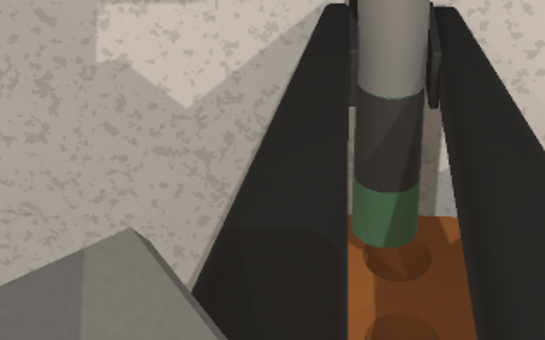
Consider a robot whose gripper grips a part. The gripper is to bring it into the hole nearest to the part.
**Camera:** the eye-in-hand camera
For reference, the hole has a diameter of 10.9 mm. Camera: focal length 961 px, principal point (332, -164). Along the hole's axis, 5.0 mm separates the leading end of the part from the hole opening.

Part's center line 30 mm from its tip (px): (391, 58)
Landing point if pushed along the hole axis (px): (383, 253)
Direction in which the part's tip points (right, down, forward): [-0.02, 0.96, 0.28]
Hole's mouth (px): (397, 256)
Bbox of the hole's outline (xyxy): [363, 232, 431, 281]
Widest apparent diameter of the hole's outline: 68 px
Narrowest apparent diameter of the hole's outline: 49 px
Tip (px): (384, 227)
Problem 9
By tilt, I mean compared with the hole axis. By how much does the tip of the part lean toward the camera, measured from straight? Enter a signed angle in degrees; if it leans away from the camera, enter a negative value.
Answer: 2°
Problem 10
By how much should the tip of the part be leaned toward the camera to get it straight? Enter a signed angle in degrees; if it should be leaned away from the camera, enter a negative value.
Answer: -2°
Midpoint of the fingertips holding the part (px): (389, 25)
